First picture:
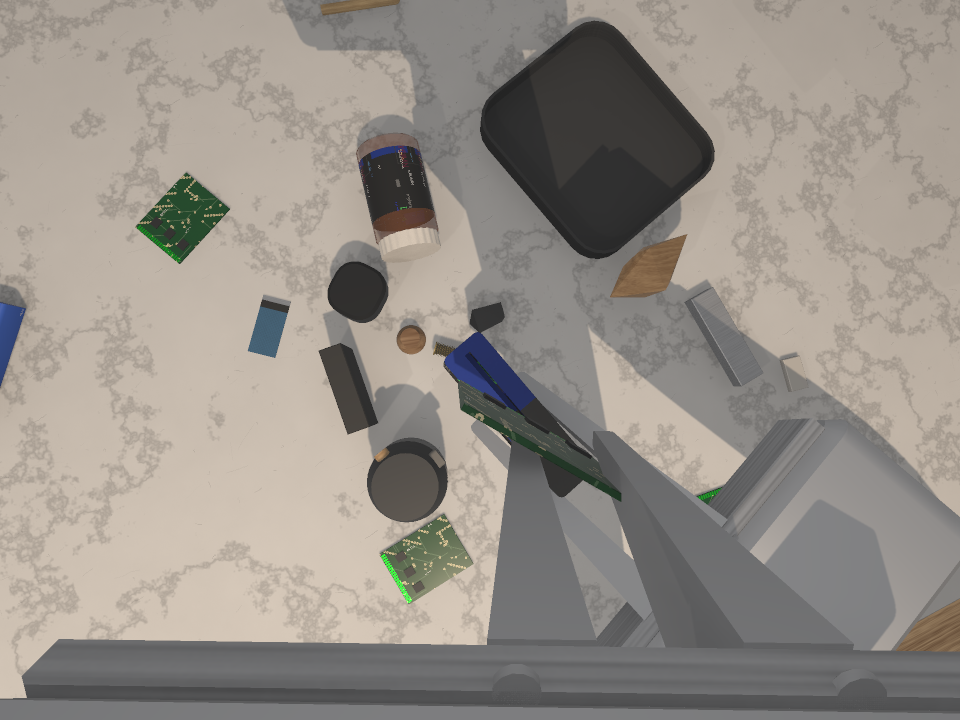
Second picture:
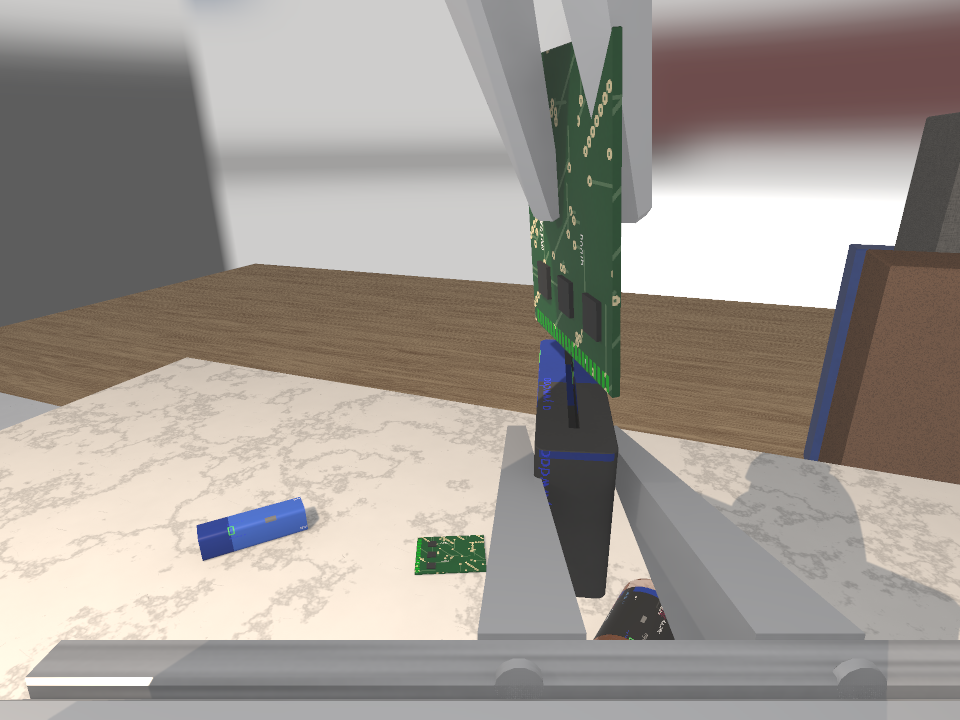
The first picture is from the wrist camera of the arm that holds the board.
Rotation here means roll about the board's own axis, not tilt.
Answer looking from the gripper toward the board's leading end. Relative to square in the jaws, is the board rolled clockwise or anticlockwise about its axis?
clockwise

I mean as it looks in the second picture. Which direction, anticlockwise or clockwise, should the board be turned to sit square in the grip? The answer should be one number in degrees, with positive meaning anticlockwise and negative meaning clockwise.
30

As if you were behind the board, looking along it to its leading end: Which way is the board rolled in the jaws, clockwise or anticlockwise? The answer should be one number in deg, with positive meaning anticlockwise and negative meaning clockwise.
-30
